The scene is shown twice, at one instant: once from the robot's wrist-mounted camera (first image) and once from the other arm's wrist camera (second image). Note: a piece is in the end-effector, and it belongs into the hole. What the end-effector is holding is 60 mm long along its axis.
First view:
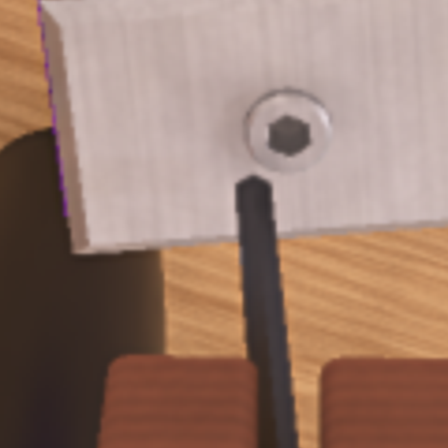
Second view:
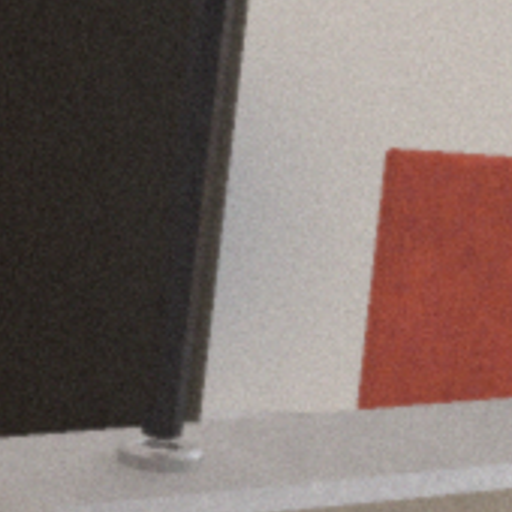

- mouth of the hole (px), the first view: (288, 136)
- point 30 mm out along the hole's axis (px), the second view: (202, 62)
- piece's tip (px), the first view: (253, 191)
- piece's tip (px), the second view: (161, 436)
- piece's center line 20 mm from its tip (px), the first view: (264, 319)
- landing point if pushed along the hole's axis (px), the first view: (253, 181)
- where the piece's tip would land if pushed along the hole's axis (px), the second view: (158, 457)
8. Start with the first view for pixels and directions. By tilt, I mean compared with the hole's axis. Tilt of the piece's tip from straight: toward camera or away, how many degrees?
Away, 2°
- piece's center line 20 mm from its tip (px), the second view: (192, 177)
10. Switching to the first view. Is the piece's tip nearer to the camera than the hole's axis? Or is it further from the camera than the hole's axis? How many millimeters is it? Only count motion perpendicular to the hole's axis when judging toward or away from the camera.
4 mm further
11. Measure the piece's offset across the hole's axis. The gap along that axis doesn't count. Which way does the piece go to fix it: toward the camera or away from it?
Toward the camera, 4 mm.
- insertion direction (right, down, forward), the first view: [0.02, -0.43, 0.90]
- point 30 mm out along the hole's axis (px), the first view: (297, 342)
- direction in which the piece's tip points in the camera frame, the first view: [-0.01, -0.41, 0.91]
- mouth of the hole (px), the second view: (160, 444)
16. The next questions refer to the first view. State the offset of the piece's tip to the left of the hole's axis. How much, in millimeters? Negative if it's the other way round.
3
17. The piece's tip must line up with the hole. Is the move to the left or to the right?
right
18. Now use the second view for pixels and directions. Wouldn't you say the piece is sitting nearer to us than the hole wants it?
Yes
